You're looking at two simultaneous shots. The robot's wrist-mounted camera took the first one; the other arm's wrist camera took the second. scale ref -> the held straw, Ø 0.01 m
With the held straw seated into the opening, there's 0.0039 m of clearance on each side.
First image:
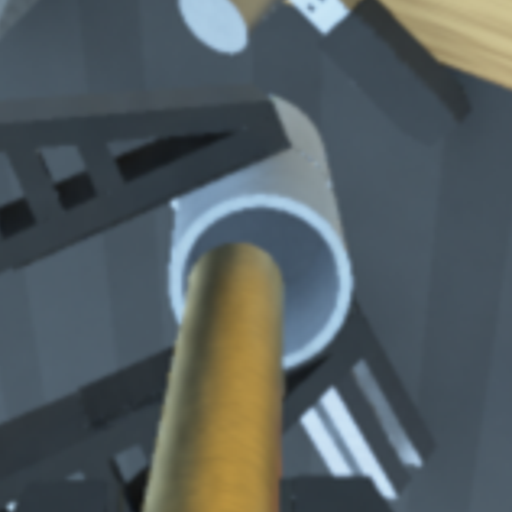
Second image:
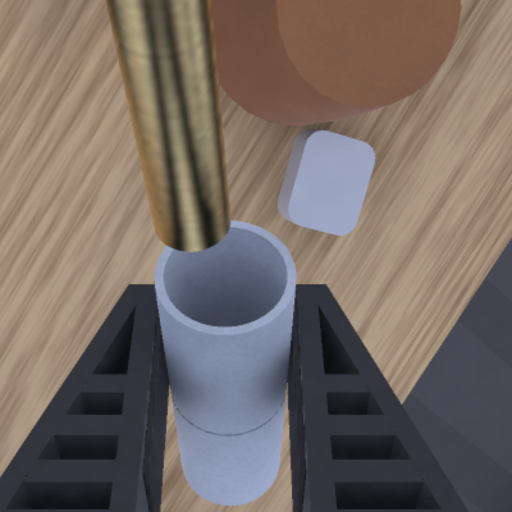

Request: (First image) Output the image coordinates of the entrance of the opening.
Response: (260, 284)
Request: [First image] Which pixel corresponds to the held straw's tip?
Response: (236, 289)
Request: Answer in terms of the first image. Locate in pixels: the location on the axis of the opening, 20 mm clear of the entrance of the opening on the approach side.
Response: (263, 334)
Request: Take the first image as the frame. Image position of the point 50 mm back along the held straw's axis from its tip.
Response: (222, 423)
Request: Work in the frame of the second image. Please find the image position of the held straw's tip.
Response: (192, 220)
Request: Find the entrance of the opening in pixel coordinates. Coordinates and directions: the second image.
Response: (225, 274)
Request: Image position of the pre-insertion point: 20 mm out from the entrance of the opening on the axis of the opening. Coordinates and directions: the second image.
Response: (222, 178)
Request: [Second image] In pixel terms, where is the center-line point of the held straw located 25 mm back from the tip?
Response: (168, 66)
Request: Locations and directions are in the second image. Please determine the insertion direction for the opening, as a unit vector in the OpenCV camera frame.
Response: [0.00, 0.55, 0.84]
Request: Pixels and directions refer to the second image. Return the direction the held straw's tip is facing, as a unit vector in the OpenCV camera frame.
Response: [0.05, 0.54, 0.84]
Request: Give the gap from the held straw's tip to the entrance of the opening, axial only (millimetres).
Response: 13.6 mm
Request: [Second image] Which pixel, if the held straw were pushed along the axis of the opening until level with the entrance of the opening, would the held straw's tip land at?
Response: (197, 282)
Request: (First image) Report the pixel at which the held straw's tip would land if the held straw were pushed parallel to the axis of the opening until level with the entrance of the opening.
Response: (235, 257)
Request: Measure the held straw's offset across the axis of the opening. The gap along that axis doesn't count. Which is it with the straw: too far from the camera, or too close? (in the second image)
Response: Too close to the camera, 1.1 mm.
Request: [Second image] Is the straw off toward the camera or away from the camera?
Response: toward the camera
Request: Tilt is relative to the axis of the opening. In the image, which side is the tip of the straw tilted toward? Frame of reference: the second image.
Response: Right
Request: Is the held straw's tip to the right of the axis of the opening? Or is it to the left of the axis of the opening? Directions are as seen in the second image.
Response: left
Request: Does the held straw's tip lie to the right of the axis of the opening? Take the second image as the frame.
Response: no
